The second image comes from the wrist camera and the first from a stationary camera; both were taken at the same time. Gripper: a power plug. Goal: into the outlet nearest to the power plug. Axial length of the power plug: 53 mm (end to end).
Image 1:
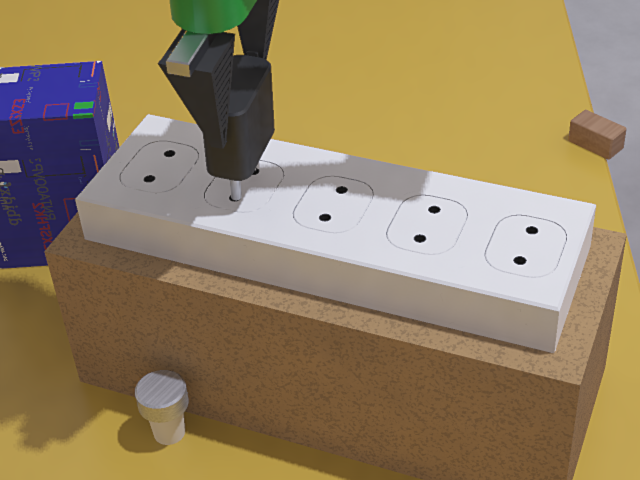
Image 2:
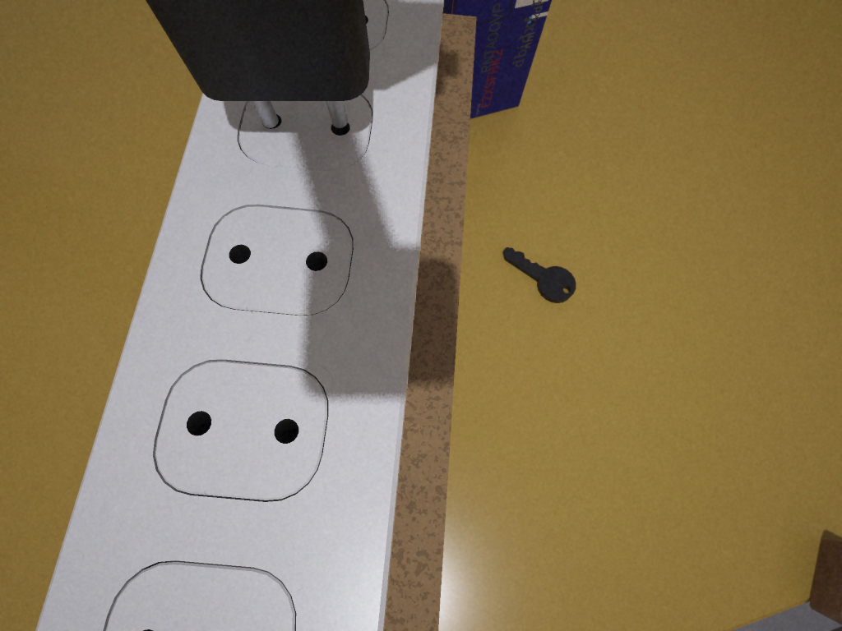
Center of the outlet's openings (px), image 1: (244, 184)
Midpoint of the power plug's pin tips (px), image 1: (244, 183)
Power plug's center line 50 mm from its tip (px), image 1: (236, 89)
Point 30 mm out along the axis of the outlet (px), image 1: (237, 127)
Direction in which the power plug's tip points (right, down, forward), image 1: [0.01, 0.72, 0.70]
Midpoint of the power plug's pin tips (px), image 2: (305, 122)
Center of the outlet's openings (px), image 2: (306, 124)
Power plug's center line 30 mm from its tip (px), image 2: (270, 25)
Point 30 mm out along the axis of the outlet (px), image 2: (278, 23)
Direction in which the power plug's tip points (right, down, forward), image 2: [0.00, 0.28, 0.96]
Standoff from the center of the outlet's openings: 1 mm
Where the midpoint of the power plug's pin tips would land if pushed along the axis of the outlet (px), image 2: (306, 124)
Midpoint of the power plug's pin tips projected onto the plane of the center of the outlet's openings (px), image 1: (244, 184)
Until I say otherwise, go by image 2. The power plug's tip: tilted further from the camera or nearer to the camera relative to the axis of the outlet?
Further
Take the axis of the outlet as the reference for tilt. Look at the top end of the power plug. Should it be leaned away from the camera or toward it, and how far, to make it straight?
Away from the camera, 2.0 degrees
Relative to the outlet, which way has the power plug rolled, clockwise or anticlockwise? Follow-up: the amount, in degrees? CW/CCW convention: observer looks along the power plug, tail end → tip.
Anticlockwise, 4.9 deg
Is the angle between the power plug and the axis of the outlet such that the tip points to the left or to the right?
Right
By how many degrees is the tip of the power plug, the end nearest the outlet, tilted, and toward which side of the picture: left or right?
2.9° to the right
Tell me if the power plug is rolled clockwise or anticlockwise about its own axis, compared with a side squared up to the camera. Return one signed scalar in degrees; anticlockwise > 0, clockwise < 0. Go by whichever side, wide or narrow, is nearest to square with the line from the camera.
-20.4
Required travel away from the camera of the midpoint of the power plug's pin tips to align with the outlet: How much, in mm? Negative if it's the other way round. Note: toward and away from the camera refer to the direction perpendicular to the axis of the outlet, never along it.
0
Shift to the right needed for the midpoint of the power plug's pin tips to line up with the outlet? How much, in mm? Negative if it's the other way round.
0
